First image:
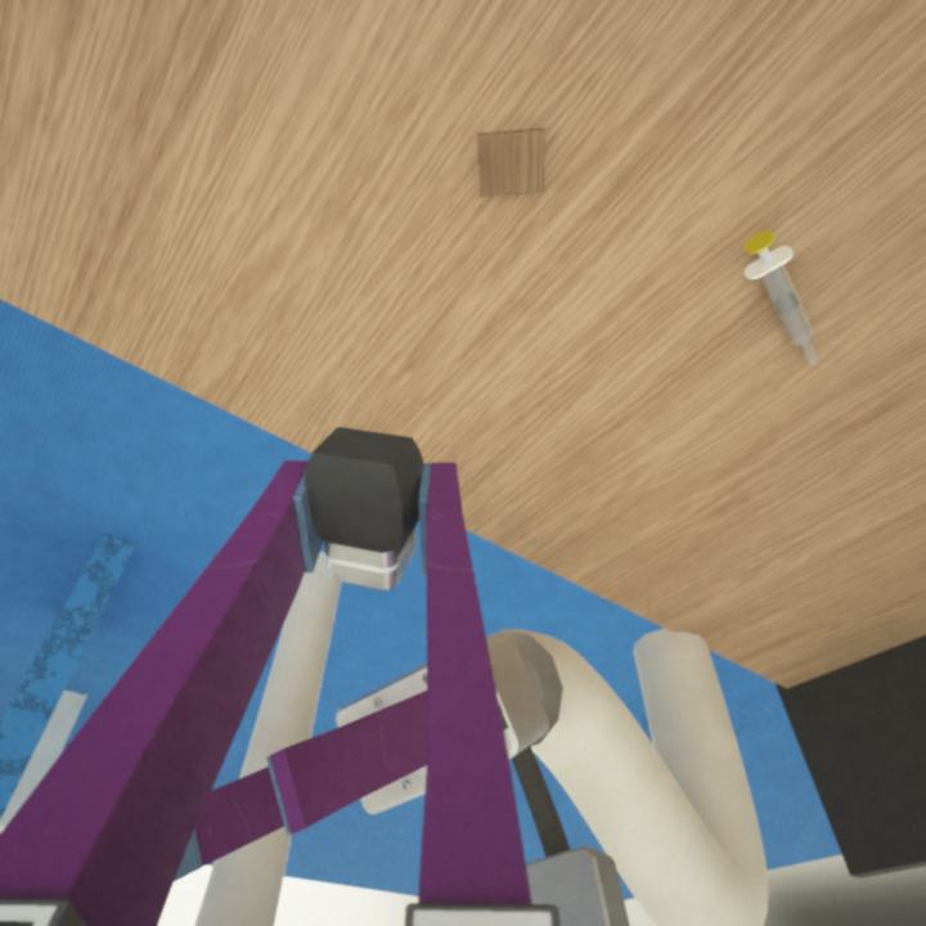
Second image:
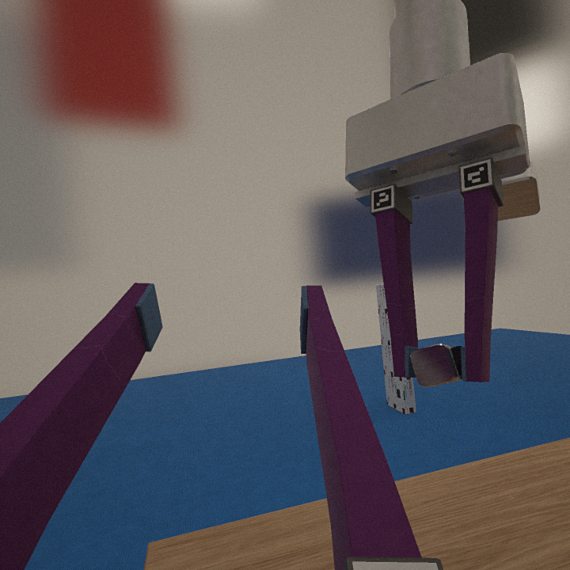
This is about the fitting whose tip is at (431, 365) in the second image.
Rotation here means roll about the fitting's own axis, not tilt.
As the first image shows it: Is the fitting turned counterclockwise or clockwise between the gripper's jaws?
clockwise
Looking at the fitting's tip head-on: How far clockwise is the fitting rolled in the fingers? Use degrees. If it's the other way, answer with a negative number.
-15
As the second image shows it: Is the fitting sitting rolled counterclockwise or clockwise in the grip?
counterclockwise
